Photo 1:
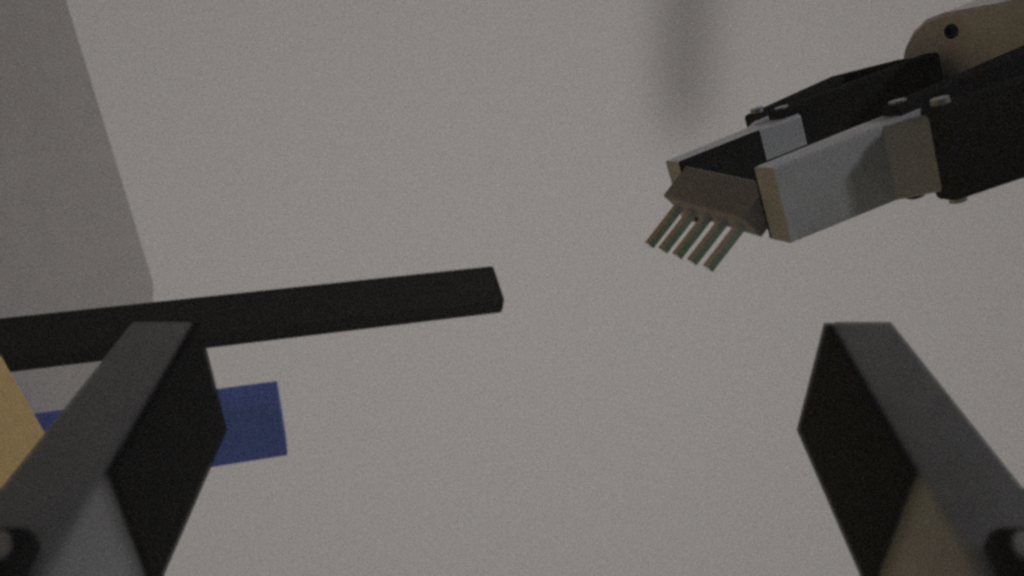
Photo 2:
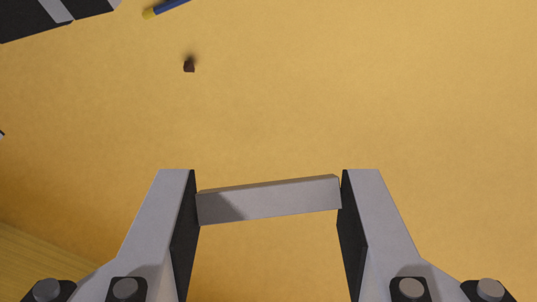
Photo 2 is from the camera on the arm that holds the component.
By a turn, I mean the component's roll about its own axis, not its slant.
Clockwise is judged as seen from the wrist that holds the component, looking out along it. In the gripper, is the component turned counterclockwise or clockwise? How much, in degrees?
counterclockwise, 7 degrees
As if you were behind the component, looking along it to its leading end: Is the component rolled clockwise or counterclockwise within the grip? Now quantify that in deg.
counterclockwise, 7 degrees
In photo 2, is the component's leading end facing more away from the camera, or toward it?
away
